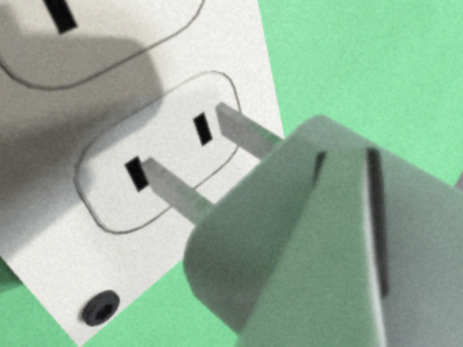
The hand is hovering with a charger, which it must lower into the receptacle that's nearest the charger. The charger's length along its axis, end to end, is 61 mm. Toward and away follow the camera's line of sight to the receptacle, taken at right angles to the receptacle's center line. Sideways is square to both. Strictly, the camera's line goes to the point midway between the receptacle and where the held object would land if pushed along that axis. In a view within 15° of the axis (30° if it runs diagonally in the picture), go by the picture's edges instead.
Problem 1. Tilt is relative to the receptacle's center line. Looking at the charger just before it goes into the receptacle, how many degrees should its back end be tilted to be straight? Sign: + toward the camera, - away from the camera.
+7°

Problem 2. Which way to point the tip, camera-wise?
Away from the camera.

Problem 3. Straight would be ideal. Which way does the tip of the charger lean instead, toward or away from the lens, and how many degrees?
Toward the lens, 7°

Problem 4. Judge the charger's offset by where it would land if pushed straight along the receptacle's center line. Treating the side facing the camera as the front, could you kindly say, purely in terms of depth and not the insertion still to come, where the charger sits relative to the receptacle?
In front of it

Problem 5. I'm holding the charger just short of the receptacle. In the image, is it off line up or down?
up
